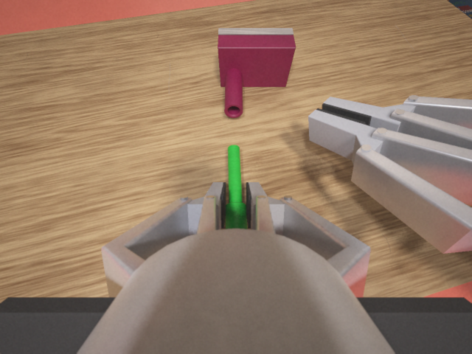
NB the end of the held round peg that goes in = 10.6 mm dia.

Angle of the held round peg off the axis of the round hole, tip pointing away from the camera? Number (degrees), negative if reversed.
0
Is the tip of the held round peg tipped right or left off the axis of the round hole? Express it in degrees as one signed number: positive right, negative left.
-2
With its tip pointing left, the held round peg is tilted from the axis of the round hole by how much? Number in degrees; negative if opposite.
2
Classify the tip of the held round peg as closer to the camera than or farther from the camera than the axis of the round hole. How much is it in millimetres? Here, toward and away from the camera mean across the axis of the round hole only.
0.1 mm closer
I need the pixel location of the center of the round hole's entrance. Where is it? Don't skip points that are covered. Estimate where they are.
[233, 111]
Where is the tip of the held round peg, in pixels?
[233, 148]
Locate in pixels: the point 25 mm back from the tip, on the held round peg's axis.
[234, 173]
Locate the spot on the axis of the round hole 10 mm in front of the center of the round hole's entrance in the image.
[233, 119]
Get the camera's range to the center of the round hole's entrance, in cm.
21.6 cm
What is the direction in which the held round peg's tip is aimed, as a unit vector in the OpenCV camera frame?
[-0.04, -0.90, 0.44]
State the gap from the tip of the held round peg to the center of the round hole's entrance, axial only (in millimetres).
42.5
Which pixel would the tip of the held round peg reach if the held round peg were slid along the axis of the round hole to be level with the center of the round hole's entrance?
[233, 111]
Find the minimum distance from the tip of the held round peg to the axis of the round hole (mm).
0.2
